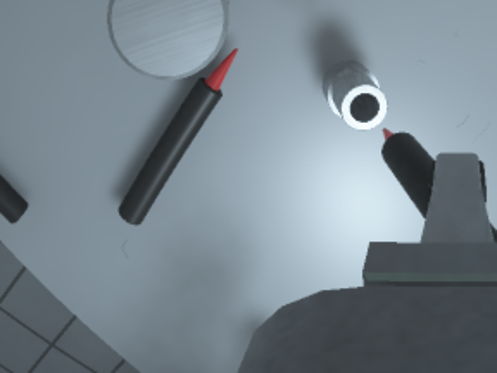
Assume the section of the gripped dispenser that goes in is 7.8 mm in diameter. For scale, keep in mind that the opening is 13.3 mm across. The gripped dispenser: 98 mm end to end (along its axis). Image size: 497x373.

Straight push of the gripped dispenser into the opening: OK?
Yes. It's lined up and straight, so slide it straight in.
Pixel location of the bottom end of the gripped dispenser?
(384, 129)
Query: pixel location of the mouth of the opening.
(364, 107)
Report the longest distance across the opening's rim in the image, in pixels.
31
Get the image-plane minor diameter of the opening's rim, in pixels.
29
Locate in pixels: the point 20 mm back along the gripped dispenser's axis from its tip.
(399, 149)
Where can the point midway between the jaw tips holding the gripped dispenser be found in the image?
(457, 213)
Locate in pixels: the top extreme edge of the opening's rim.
(363, 93)
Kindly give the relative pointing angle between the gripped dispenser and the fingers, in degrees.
22
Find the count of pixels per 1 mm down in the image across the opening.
2.2
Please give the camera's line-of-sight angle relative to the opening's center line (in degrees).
22
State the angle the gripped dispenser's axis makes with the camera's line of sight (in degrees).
25
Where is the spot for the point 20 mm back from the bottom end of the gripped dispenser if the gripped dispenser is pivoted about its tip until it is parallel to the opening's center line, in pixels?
(399, 148)
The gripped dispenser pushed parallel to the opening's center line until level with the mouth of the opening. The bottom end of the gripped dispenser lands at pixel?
(367, 107)
